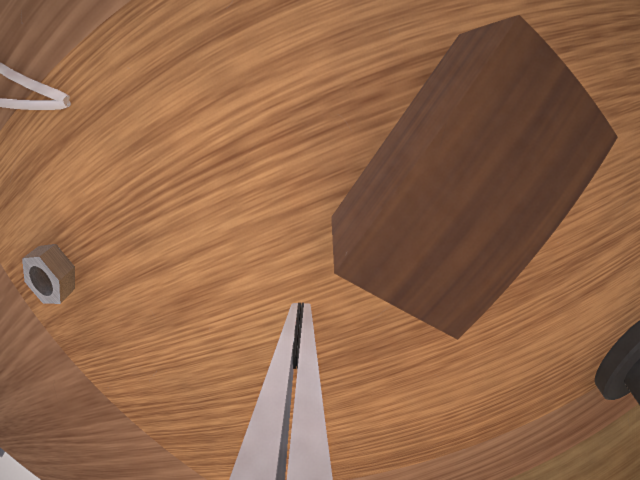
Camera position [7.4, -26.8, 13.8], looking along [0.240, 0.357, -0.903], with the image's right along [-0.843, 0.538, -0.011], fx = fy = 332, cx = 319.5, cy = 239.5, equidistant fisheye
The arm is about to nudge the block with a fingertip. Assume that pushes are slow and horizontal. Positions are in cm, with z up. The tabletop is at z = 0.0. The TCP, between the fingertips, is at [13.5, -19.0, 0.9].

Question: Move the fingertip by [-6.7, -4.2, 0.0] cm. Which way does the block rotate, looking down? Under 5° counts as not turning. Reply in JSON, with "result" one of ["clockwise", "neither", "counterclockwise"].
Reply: {"result": "clockwise"}
